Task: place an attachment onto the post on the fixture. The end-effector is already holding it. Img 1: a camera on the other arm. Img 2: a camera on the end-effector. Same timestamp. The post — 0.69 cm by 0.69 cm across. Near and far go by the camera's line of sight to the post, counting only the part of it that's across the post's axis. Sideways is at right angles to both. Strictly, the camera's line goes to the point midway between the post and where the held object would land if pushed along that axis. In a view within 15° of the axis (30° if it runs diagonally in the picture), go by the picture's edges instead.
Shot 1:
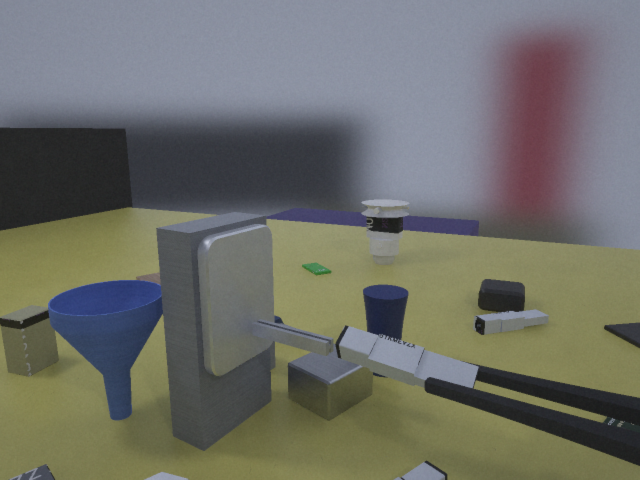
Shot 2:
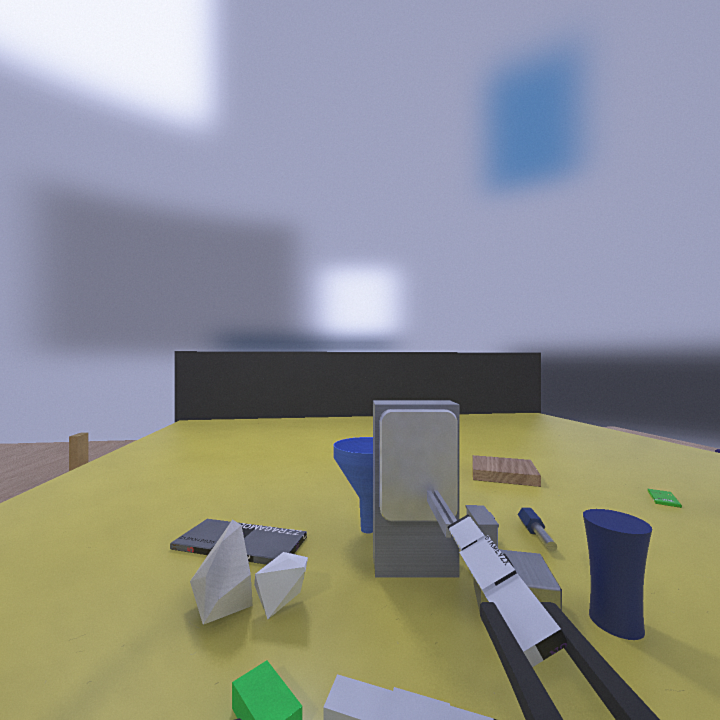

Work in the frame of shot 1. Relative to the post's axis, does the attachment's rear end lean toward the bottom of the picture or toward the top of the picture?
Down
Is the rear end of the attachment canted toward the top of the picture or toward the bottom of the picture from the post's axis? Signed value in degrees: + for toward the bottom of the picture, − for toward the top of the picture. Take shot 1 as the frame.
+3.1
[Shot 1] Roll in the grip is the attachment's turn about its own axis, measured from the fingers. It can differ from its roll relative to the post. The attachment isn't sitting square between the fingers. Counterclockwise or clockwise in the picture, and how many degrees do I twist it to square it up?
Clockwise, 29.2°
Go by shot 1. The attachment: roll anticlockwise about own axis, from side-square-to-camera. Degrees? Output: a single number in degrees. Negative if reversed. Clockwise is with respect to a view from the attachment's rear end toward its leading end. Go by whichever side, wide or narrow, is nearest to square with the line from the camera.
-31.2
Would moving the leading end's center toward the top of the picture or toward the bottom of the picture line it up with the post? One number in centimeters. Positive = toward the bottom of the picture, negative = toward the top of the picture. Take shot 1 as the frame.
+0.41
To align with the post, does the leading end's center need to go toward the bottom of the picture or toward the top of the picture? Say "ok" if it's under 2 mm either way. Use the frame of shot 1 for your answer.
Down
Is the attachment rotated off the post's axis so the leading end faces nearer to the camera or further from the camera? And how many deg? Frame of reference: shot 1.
8.2° nearer
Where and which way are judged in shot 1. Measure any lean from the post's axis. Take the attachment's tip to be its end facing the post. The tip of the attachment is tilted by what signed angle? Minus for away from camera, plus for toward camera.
+8.2°
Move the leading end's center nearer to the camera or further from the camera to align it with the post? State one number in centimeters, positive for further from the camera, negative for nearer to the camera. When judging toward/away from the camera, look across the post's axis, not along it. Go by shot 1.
-0.20
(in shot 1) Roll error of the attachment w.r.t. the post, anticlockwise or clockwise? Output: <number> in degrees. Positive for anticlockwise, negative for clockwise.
+29.5
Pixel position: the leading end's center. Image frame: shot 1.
x=341, y=341
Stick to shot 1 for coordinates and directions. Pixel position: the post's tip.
x=329, y=347
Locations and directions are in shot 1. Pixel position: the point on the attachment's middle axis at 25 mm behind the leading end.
x=389, y=357
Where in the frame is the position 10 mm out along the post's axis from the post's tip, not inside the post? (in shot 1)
x=347, y=351
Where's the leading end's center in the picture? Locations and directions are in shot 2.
x=462, y=529
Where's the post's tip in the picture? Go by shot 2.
x=452, y=530
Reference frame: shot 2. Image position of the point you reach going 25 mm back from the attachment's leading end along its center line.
x=486, y=564
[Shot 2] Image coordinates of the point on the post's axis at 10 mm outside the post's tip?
x=458, y=540
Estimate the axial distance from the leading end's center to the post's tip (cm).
0.44
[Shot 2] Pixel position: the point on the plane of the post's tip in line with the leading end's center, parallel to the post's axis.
x=460, y=525
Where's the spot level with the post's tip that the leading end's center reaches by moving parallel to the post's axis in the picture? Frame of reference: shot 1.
x=333, y=339
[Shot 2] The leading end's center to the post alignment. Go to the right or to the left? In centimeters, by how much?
0.46 cm left
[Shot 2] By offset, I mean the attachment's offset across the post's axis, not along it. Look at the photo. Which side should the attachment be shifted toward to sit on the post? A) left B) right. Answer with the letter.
A
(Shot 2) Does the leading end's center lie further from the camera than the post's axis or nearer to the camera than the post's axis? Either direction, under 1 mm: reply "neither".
neither
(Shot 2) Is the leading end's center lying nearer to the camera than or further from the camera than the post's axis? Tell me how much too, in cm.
0.03 cm nearer
